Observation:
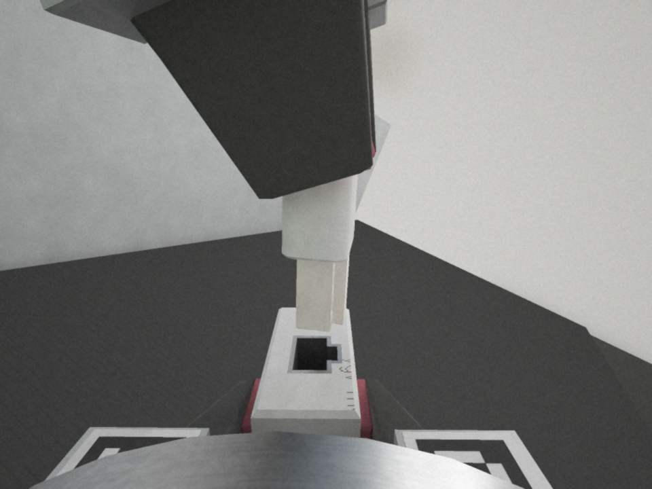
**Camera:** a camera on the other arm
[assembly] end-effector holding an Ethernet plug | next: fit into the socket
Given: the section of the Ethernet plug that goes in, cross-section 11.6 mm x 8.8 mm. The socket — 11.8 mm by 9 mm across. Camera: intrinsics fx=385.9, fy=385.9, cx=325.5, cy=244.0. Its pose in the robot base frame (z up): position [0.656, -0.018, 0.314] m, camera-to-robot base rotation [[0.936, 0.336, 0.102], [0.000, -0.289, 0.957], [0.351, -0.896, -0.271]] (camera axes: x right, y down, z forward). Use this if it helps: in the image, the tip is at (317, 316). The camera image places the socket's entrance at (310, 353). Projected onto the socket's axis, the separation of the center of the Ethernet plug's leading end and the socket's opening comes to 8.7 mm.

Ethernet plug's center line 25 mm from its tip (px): (322, 195)
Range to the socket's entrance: 8.5 cm
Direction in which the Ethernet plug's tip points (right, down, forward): [-0.04, 0.95, 0.31]
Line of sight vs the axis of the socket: 56°
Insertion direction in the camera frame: [-0.01, 0.95, 0.31]
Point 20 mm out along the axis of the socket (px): (310, 264)
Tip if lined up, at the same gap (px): (310, 316)
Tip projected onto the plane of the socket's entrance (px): (317, 353)
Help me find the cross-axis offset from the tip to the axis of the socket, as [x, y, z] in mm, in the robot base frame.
[-1.3, 0.0, -0.5]
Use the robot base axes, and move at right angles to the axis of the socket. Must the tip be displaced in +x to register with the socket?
No
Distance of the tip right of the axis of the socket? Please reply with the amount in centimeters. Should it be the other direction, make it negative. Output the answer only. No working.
0.14
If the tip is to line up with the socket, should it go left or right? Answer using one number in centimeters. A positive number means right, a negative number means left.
-0.14
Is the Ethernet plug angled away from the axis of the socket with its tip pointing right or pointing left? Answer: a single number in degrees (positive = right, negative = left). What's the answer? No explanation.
-2
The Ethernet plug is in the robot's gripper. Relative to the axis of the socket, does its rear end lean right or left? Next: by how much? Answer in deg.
Right, 2°
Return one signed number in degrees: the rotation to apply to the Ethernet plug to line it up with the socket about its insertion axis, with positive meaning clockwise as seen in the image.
-8
